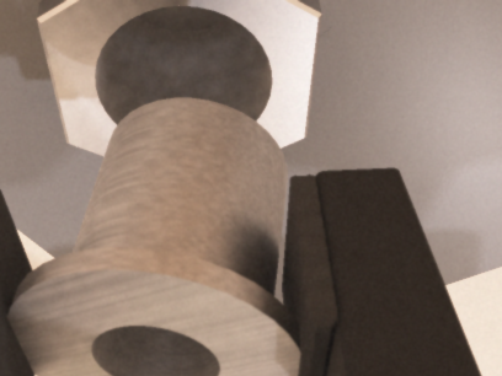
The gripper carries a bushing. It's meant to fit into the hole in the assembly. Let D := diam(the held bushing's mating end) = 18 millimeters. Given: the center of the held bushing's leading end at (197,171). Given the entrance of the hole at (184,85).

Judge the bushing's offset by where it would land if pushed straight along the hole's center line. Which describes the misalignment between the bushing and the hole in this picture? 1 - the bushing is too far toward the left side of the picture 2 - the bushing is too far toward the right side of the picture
2

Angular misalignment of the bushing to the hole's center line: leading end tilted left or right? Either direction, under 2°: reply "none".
right

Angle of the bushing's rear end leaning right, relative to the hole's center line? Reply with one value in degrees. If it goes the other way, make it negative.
-10.1

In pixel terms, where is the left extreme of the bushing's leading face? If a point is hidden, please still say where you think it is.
(108,160)

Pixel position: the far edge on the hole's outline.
(186,150)

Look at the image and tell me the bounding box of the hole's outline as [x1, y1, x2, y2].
[94, 6, 272, 150]

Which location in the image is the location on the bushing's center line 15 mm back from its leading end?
(170,293)

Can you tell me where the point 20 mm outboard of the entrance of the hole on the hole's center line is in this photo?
(187,224)

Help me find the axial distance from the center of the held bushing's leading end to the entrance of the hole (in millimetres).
13.1

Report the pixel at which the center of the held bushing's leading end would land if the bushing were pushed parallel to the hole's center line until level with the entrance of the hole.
(195,85)

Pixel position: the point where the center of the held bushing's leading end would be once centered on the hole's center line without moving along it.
(186,171)

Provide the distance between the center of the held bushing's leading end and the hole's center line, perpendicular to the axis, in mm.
1.1
